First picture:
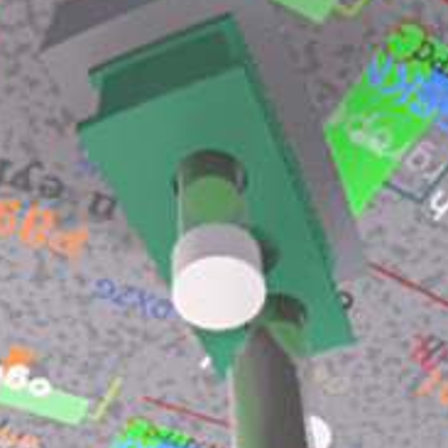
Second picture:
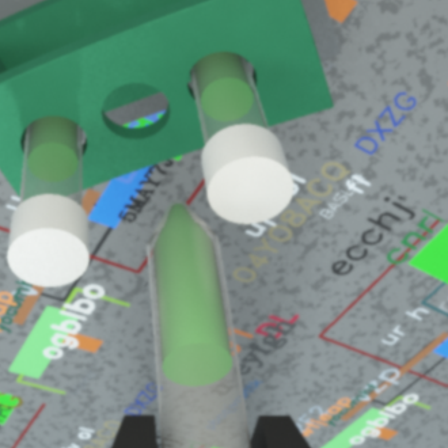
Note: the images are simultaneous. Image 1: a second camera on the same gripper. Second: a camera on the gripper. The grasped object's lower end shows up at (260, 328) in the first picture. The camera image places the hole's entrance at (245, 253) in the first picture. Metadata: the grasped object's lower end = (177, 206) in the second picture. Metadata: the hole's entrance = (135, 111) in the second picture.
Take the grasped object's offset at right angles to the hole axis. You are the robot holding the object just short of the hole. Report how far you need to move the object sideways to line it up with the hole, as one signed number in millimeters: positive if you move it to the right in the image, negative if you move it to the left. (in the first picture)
-1.2 mm

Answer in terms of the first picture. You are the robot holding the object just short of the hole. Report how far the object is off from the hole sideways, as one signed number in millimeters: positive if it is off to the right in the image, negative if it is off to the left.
+1.2 mm

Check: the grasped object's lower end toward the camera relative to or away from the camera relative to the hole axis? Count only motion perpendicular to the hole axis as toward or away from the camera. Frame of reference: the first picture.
Toward

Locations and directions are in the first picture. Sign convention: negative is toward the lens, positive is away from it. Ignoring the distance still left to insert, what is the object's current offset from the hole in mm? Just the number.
-6.8

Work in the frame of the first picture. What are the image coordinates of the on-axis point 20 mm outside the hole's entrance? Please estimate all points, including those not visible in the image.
(251, 305)

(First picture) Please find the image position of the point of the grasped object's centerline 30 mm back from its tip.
(273, 439)

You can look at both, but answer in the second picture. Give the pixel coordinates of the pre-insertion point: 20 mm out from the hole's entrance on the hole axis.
(140, 160)

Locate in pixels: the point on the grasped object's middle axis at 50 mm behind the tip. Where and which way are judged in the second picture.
(201, 404)

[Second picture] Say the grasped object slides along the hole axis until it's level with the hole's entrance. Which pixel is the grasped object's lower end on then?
(164, 112)

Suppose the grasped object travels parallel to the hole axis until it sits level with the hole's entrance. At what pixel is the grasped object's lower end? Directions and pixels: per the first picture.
(247, 230)
